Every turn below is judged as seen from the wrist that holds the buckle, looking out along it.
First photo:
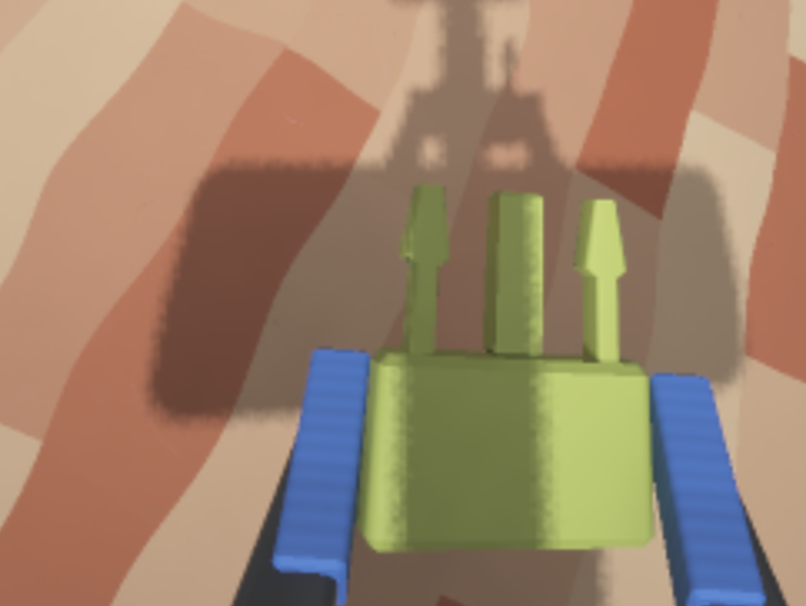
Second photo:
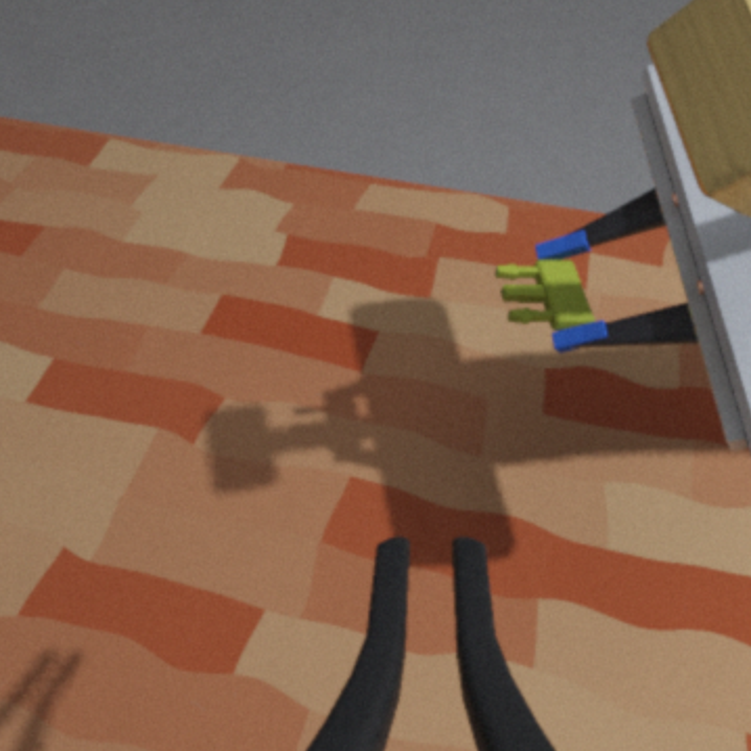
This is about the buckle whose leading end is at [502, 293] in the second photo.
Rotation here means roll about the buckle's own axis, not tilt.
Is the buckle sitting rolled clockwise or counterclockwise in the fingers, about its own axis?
Clockwise

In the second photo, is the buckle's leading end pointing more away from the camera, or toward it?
Toward

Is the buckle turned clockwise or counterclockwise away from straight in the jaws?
Clockwise
